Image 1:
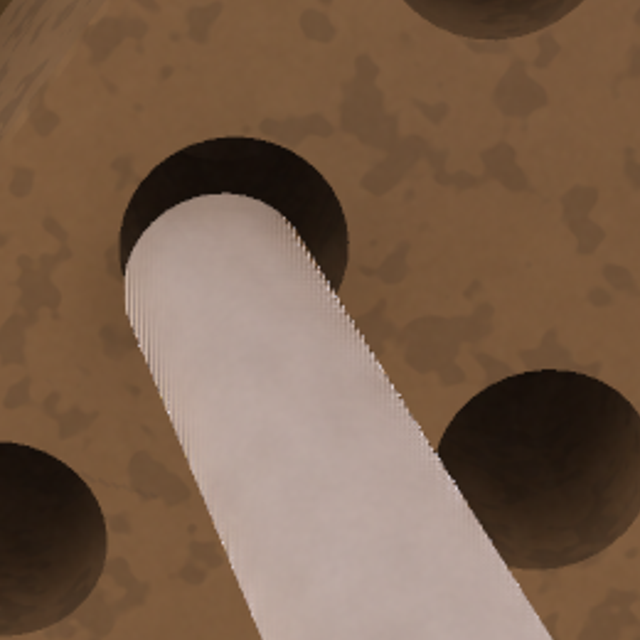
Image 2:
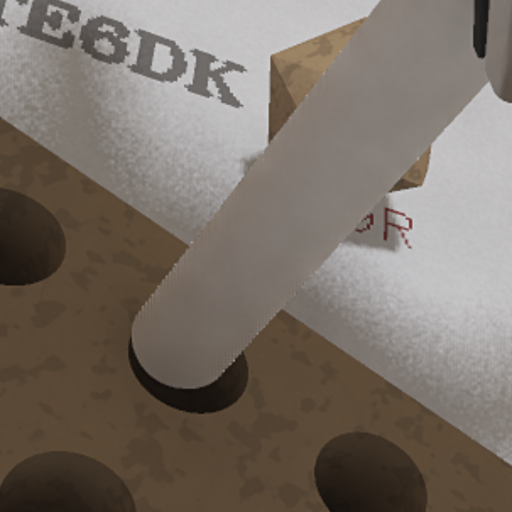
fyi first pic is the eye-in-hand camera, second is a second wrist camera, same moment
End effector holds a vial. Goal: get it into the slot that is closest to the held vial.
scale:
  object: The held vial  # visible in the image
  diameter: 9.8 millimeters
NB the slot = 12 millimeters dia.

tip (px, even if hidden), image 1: (214, 278)
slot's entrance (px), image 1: (233, 248)
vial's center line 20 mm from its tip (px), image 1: (291, 428)
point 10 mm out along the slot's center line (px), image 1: (237, 319)
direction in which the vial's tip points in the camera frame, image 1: [-0.16, -0.46, 0.87]
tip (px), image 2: (177, 346)
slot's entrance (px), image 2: (189, 361)
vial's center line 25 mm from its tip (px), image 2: (285, 218)
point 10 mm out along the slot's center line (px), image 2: (226, 299)
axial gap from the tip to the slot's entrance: 1 mm
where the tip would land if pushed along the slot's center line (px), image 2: (174, 351)
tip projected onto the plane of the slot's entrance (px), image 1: (213, 272)
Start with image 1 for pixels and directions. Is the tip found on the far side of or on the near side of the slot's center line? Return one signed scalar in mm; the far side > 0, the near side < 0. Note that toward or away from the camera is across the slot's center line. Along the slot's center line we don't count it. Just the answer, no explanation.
1
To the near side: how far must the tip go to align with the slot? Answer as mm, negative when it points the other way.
1
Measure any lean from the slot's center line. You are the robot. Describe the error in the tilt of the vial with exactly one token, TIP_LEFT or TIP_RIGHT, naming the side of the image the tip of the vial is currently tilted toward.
TIP_LEFT
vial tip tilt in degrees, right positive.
-9
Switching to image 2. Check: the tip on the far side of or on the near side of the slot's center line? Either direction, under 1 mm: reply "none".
none
